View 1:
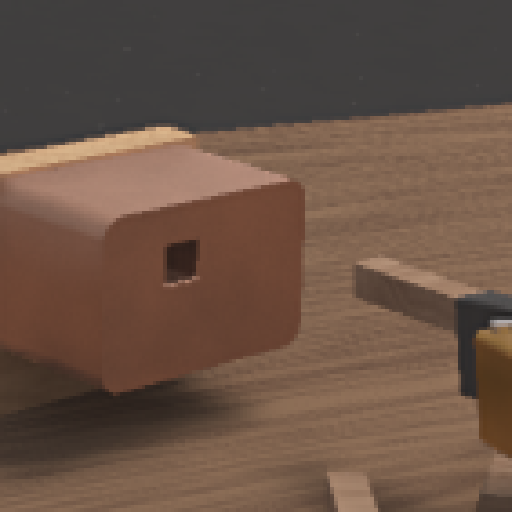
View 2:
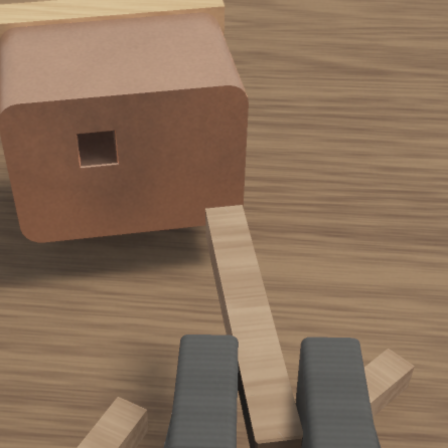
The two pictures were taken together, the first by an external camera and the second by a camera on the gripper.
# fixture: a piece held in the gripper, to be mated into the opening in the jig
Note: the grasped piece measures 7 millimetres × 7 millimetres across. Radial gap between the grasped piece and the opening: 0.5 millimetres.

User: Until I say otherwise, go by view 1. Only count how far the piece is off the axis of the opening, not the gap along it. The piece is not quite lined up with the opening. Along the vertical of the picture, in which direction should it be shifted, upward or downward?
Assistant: Downward

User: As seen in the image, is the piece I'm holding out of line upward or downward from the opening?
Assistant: upward

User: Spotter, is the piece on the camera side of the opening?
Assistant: No

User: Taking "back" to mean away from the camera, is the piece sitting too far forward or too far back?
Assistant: too far back

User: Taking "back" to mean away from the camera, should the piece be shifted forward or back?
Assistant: forward

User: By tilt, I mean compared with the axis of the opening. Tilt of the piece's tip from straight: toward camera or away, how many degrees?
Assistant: Away, 2°

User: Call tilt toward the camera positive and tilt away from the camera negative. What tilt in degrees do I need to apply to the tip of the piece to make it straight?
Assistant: +2°
